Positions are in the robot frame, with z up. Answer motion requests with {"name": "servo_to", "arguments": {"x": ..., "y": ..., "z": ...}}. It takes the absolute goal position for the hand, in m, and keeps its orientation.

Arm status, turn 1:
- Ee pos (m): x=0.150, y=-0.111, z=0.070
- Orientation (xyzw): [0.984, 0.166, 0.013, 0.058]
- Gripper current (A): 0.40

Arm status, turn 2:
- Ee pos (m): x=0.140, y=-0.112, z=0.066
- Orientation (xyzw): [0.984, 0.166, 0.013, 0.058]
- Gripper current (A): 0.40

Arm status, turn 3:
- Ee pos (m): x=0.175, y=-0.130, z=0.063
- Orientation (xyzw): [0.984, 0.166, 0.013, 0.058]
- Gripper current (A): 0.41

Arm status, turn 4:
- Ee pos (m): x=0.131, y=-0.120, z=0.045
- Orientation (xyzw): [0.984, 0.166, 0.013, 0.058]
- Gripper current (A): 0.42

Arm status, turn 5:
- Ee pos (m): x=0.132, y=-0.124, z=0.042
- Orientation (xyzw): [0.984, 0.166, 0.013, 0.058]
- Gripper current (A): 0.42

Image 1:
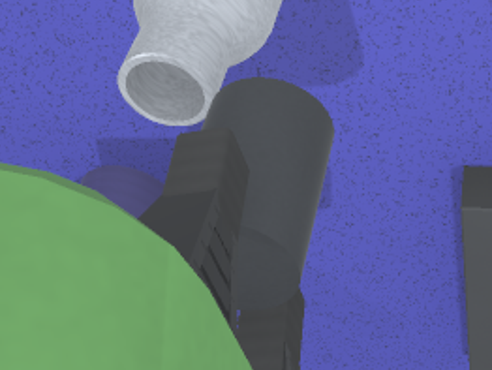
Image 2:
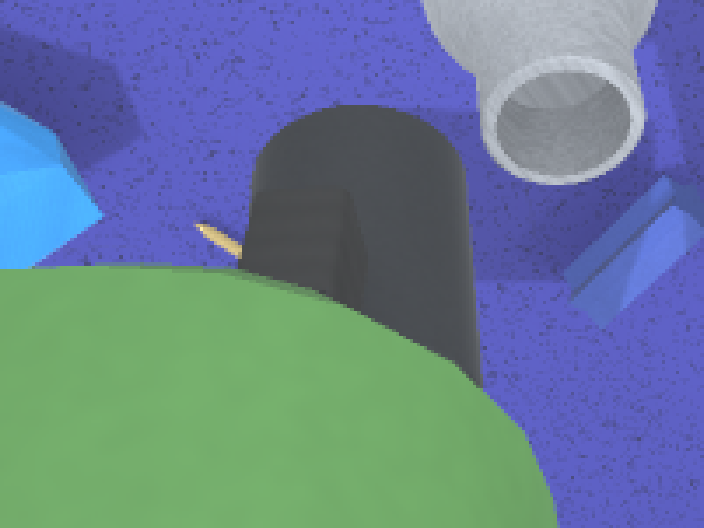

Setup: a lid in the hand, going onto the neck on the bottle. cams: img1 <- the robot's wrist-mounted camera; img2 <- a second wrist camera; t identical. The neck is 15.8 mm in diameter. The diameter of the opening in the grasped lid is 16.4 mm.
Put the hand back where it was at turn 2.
{"name": "servo_to", "arguments": {"x": 0.140, "y": -0.112, "z": 0.066}}
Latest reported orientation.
[0.984, 0.166, 0.013, 0.058]
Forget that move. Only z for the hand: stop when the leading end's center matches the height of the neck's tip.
{"name": "servo_to", "arguments": {"x": 0.132, "y": -0.124, "z": 0.035}}
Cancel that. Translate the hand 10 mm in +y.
{"name": "servo_to", "arguments": {"x": 0.132, "y": -0.114, "z": 0.042}}
